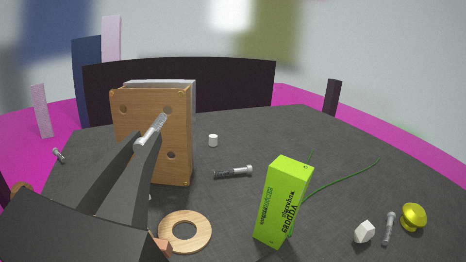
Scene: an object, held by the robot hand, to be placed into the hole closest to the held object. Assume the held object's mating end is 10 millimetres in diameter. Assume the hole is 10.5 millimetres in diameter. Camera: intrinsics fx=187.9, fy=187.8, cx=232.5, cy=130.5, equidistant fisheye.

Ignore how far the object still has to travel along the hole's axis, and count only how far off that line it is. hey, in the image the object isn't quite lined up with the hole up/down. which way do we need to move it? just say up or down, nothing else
up
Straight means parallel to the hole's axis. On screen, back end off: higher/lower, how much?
Lower, 7°
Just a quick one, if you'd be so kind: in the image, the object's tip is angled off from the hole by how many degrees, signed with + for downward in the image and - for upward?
-7°
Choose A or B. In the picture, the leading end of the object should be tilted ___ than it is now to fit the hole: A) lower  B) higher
A
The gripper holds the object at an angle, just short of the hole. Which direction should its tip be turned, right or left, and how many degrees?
Left, 3 degrees
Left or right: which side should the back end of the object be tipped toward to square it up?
Right
